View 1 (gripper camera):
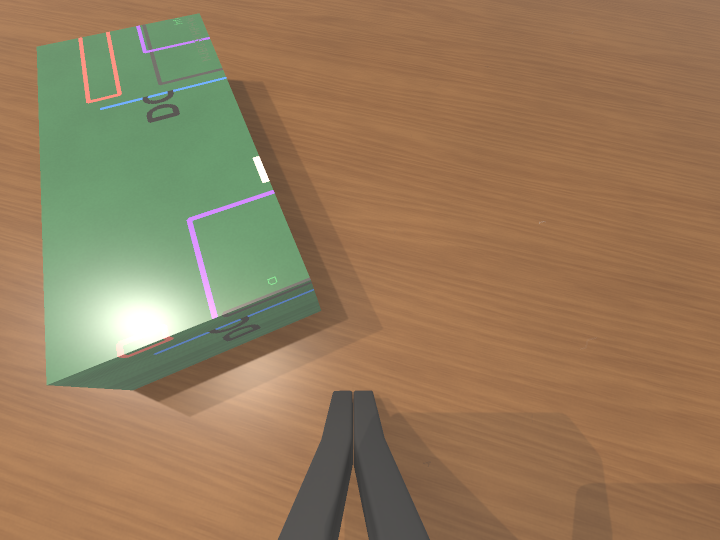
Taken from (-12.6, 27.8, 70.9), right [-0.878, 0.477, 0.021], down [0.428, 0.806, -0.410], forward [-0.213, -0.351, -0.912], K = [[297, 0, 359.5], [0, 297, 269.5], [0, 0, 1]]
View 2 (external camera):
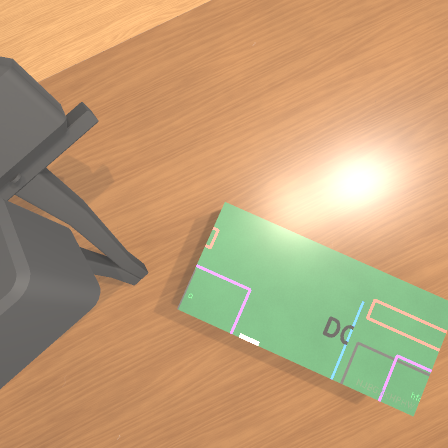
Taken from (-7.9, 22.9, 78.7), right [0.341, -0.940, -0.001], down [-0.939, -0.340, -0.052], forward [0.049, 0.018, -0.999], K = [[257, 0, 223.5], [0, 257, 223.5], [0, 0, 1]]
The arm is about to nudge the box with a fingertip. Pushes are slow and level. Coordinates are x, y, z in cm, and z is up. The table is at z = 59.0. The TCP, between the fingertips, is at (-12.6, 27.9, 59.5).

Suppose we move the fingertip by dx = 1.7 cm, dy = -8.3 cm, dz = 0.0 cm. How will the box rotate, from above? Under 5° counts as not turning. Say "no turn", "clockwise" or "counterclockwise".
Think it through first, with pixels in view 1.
The push goes from (353, 404) to (228, 240).
In view 1, it goes mostly up.
The center of mass is at (171, 171). Projected to the push's height, it's at (185, 189).
The push's line passes through the center of mass.
Pushing up, through the center of mass, slides it with almost no turn.
Answer: no turn

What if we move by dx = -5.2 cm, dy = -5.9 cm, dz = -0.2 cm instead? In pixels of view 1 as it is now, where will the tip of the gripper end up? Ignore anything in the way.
(393, 221)
